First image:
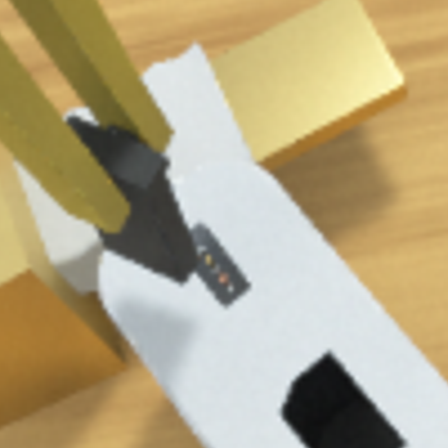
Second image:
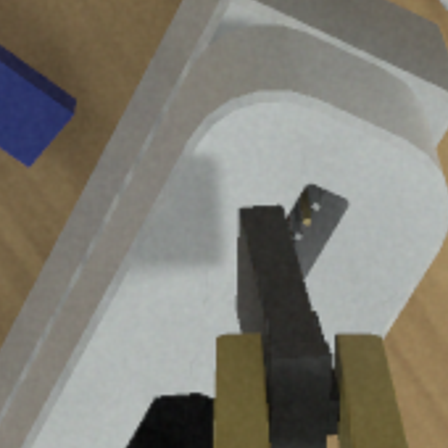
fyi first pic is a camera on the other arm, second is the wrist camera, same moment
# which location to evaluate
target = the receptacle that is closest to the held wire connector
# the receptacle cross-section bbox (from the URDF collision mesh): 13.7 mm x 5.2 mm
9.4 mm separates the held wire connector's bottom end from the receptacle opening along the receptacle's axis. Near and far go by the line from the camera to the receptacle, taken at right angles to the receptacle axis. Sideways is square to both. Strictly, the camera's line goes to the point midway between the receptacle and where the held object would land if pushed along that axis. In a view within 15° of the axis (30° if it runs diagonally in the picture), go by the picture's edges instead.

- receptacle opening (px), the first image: (212, 264)
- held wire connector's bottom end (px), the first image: (153, 255)
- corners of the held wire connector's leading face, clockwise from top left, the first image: (122, 223), (202, 260), (185, 287), (104, 250)
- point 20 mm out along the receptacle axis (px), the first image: (161, 196)
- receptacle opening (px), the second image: (299, 243)
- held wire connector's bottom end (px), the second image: (259, 258)
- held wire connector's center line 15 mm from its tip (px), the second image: (281, 350)
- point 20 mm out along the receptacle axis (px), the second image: (310, 343)
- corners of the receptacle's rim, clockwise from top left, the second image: (307, 181), (351, 201), (290, 303), (247, 284)
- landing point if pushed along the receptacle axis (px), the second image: (256, 215)
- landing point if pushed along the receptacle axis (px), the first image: (177, 284)
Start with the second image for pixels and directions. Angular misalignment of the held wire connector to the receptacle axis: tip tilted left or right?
left
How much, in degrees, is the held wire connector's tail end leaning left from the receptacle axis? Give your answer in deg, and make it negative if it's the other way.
-6
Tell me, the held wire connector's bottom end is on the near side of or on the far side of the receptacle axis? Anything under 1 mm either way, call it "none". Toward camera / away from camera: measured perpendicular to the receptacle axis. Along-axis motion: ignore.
near side
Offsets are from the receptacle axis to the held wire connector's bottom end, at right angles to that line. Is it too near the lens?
Yes
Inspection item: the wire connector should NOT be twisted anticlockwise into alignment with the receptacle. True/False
True
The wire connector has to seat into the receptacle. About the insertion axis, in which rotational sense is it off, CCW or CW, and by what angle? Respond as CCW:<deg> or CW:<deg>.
CCW:26
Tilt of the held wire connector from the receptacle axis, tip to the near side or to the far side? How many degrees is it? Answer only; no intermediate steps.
near side, 6°
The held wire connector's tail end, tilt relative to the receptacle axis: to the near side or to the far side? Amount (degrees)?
far side, 6°
